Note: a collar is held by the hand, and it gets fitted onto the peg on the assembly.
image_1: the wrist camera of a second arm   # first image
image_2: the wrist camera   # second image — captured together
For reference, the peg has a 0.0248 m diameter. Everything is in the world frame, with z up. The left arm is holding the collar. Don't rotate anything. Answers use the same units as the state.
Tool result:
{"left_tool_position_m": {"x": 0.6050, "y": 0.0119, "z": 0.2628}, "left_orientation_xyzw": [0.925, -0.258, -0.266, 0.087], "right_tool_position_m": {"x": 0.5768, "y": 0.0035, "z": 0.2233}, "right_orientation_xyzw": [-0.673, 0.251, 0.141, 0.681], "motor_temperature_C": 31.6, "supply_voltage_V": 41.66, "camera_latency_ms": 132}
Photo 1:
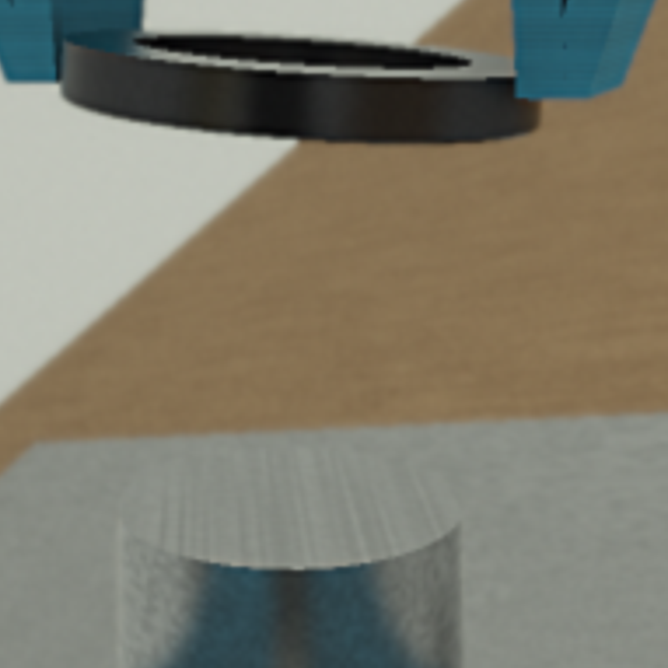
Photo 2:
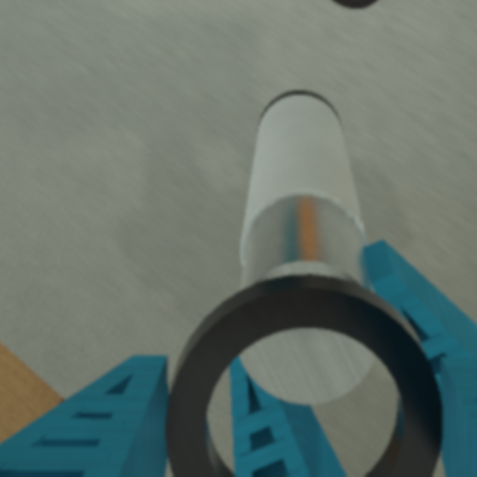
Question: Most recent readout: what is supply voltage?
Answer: 41.66 V
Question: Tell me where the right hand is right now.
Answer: {"x": 0.5768, "y": 0.0035, "z": 0.2233}
